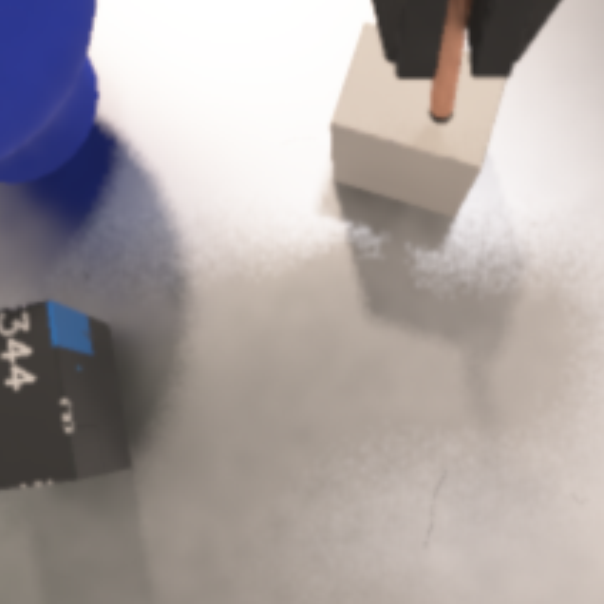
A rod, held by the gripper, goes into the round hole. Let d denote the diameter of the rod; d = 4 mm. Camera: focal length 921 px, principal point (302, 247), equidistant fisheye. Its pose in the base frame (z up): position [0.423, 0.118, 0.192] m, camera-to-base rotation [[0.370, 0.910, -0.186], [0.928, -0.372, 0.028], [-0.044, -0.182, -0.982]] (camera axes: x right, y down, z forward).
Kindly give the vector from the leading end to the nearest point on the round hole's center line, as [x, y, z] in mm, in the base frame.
[-1.7, 1.8, 0.0]
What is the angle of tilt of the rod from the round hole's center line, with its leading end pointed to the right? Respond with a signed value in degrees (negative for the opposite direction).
+3
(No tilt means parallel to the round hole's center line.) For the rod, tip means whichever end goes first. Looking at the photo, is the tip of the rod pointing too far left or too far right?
It's pointing too far right.
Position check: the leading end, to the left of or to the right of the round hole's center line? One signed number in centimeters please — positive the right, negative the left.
0.0
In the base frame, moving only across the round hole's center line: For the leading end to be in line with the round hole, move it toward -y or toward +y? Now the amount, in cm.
+y, 0.2 cm
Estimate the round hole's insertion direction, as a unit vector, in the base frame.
[0.00, 0.00, -1.00]
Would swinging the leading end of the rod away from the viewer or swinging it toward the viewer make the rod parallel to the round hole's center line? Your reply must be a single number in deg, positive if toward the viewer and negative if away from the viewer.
+1
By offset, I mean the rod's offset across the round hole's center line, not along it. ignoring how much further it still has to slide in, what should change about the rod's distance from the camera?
make it farther
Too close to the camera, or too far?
Too close.
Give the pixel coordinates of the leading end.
(441, 106)
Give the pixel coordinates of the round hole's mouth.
(441, 112)
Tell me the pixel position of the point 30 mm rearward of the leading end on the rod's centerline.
(451, 32)
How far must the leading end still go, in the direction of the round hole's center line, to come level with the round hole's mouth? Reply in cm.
1.0 cm
